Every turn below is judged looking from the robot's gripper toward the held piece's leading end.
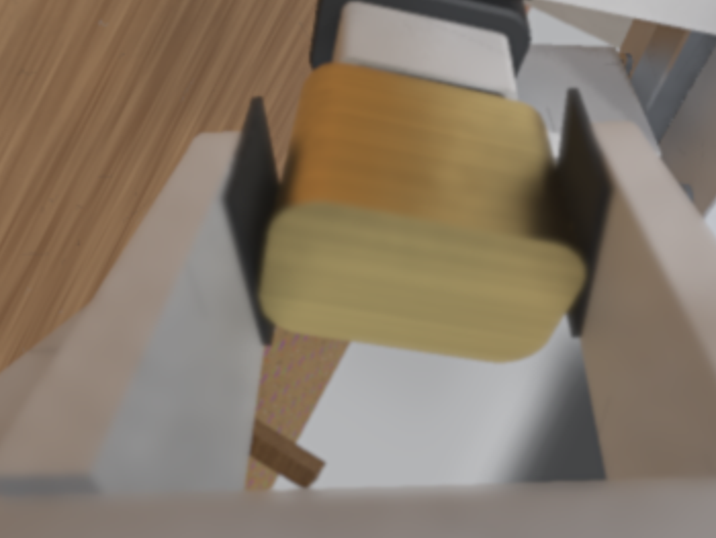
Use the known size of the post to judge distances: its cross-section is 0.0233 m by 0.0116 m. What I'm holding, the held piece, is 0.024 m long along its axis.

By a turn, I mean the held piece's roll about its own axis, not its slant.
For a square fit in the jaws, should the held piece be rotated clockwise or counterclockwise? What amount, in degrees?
Counterclockwise, 15.6°

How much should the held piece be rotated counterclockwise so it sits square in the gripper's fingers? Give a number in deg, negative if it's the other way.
15.6

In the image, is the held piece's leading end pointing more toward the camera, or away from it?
Away
